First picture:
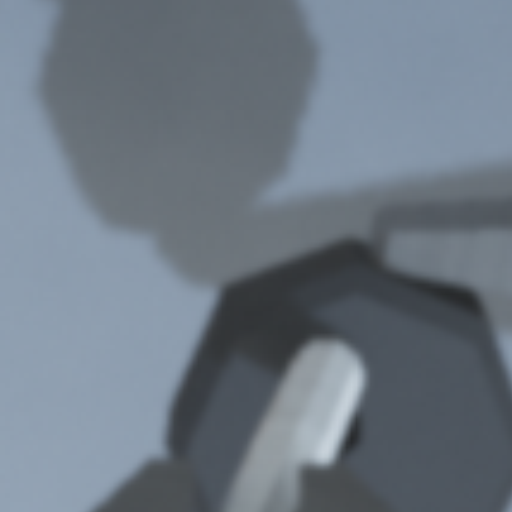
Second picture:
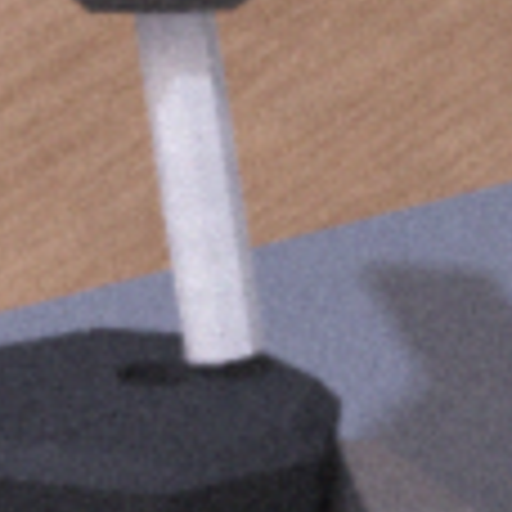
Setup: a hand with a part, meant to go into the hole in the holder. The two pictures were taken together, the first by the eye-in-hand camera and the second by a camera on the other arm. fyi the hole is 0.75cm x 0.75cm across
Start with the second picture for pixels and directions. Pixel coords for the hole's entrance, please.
(156, 373)
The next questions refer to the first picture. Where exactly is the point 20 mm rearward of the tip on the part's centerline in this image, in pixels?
(291, 453)
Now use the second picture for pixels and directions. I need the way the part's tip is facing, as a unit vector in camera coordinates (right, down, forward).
[0.16, 0.97, 0.19]
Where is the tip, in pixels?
(226, 354)
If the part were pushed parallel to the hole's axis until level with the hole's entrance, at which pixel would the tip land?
(225, 370)
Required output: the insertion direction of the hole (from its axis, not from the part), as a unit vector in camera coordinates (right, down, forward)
[-0.01, 0.93, 0.38]
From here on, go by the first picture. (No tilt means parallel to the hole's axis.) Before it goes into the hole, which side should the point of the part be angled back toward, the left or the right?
It should be angled back toward the left.
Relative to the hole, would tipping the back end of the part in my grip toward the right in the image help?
Yes
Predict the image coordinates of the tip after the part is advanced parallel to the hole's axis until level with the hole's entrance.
(327, 367)
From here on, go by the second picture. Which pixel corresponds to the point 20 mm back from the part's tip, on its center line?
(194, 146)
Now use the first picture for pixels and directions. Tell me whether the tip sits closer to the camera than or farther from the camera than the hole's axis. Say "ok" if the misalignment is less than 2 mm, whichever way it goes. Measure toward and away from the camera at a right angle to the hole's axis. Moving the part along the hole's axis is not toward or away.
closer
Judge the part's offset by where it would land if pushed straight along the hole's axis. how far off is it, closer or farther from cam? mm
closer, 6.8 mm
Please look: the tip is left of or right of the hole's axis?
right
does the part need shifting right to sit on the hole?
no
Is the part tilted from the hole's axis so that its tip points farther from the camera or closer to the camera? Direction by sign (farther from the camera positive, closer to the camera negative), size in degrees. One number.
-6
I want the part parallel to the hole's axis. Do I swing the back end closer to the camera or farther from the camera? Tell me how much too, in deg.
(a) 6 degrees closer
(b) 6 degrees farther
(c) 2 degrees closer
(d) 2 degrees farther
a
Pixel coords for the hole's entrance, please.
(327, 428)
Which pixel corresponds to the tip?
(328, 371)
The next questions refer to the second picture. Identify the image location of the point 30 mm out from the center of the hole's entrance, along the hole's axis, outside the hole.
(160, 57)
